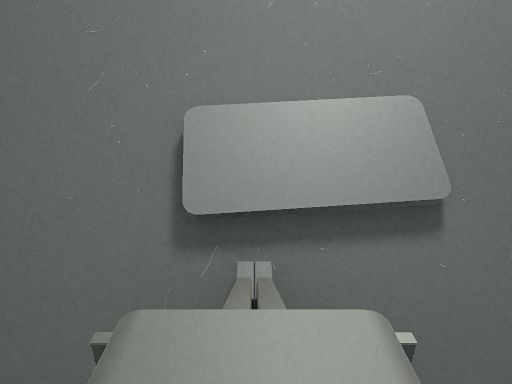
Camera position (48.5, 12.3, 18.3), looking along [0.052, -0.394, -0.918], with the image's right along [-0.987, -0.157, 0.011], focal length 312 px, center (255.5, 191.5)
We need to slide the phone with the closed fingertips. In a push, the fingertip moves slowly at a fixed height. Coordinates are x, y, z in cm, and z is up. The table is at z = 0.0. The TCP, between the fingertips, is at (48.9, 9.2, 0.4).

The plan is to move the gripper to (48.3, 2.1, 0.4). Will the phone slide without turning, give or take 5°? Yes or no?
No

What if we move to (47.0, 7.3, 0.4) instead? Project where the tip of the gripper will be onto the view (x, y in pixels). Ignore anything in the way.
(291, 240)

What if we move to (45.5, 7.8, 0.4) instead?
(317, 253)

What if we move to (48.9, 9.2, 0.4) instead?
(253, 267)
